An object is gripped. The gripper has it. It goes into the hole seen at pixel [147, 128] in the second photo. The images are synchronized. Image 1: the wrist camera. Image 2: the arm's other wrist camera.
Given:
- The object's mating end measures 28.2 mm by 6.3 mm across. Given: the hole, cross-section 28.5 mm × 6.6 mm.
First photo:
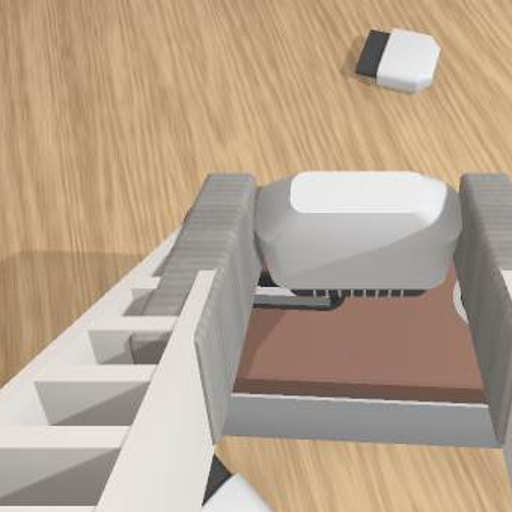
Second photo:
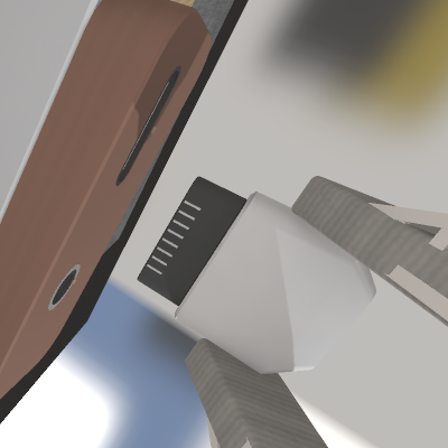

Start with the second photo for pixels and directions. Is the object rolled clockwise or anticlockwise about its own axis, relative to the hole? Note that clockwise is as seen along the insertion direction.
anticlockwise
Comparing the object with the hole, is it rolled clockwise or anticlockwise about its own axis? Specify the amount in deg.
2° anticlockwise
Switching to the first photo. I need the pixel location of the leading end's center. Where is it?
[358, 281]
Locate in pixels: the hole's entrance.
[278, 290]
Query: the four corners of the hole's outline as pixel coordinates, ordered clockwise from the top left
[219, 273], [341, 278], [339, 306], [214, 301]
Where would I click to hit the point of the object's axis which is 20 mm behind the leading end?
[358, 238]
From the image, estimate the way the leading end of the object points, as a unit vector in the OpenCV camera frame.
[0.00, 0.55, 0.84]
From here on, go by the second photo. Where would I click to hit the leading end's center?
[166, 230]
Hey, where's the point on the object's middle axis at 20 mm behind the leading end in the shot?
[256, 280]
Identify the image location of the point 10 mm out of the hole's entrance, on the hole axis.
[187, 147]
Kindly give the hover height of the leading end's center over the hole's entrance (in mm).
15.2
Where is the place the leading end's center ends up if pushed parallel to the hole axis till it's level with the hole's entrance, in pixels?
[108, 197]
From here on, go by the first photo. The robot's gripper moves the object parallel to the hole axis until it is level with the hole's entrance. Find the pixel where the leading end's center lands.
[358, 307]
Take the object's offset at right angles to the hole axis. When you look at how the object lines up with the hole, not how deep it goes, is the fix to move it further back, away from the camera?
Yes
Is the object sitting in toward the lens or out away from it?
in
